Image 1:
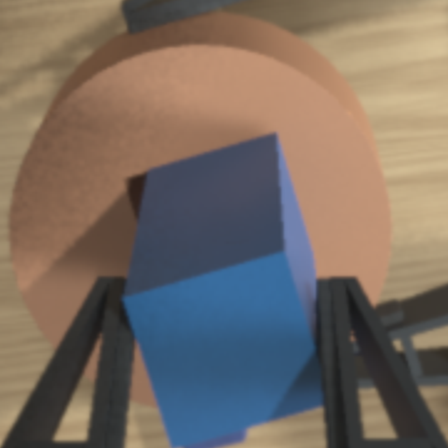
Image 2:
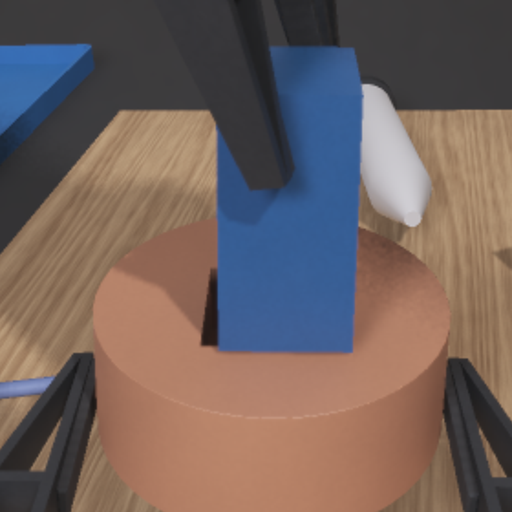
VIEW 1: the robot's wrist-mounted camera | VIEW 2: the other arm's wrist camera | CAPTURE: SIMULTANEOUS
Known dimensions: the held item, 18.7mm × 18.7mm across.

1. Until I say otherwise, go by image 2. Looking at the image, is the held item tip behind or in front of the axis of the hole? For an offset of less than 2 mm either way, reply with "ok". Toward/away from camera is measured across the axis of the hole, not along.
in front
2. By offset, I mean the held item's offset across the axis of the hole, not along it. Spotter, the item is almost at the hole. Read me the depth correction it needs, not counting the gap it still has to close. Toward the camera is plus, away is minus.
-3 mm
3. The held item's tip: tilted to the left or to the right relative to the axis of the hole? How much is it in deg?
0.5 degrees right
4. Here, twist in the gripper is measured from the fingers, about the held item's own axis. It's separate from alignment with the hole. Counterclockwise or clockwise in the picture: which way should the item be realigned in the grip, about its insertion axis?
clockwise
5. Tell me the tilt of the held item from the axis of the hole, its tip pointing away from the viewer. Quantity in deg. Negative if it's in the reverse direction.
0.7
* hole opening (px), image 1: (214, 226)
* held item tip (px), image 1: (231, 211)
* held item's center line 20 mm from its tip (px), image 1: (229, 275)
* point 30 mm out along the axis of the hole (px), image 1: (205, 329)
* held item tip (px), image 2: (285, 312)
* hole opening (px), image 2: (274, 305)
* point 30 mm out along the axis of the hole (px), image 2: (278, 123)
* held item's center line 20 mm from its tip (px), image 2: (287, 191)
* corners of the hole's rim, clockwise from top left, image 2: (210, 267), (338, 269), (347, 348), (199, 346)
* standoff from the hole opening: 1 mm
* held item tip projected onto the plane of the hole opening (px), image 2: (285, 317)
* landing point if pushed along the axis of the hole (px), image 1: (231, 209)
